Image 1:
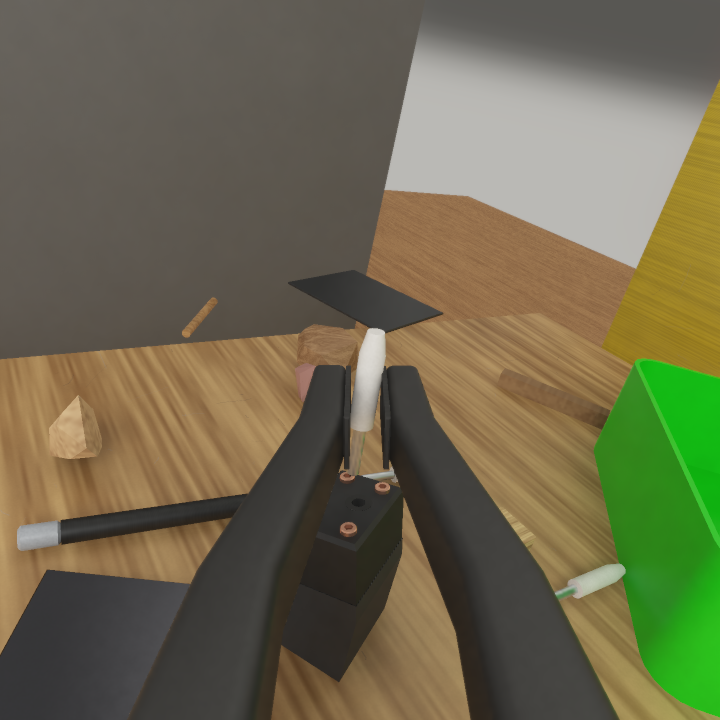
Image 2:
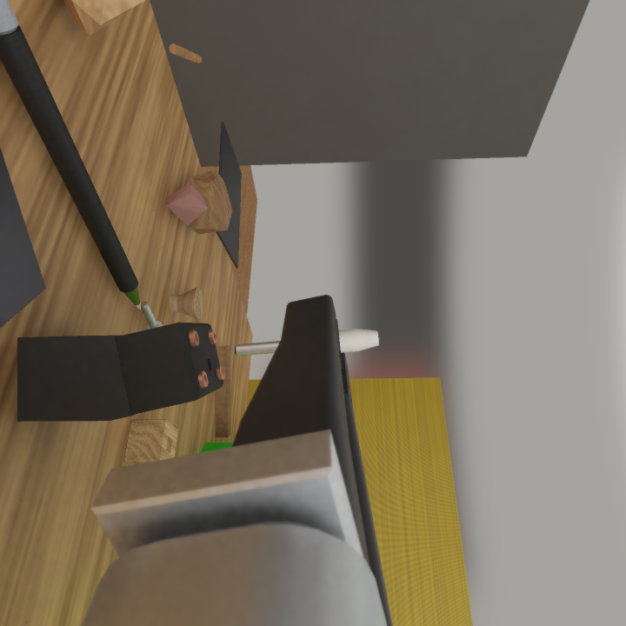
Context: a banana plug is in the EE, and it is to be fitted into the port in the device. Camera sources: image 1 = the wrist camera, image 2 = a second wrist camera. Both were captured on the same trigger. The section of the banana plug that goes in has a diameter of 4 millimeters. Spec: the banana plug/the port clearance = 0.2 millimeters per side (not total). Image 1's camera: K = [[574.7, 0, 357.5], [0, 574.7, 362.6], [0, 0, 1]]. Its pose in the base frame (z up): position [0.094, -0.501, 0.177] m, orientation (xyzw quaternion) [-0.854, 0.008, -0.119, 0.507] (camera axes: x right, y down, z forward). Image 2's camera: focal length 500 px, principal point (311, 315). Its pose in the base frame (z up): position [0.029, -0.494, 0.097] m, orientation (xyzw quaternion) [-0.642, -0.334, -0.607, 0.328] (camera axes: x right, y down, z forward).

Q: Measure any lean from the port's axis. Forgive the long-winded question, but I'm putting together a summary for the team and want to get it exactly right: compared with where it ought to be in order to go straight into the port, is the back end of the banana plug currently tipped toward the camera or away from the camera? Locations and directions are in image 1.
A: Toward

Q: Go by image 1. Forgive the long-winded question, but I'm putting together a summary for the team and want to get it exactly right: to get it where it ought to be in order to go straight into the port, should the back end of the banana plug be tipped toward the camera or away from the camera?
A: Away

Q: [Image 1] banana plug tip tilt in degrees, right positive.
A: -8

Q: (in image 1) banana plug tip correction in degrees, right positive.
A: 8

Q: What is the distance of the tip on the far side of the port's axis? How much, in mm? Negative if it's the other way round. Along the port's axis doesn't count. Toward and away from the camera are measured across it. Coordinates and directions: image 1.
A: 2.1

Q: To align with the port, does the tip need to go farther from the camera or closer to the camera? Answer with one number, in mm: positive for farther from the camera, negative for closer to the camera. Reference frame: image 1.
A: -2.1

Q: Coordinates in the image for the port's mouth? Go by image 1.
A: (358, 502)

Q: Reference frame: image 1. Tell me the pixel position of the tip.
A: (352, 473)

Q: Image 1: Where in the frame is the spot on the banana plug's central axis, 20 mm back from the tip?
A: (361, 419)

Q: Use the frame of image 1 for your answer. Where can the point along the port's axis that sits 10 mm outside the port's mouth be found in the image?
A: (358, 475)

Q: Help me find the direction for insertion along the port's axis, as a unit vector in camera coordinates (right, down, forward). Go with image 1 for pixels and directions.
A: [-0.01, 0.93, 0.38]

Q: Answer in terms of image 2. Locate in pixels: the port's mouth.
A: (209, 364)

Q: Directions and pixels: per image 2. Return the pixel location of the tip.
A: (235, 350)

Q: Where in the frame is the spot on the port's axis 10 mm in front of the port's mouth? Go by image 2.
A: (237, 358)

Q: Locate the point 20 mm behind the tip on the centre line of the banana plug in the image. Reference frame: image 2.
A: (293, 345)

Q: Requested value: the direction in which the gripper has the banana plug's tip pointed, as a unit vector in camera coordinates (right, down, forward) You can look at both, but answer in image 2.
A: [-1.00, 0.09, 0.02]

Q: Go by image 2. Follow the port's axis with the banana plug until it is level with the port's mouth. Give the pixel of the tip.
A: (208, 356)

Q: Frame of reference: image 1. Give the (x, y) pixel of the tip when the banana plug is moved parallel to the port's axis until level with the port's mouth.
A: (352, 498)
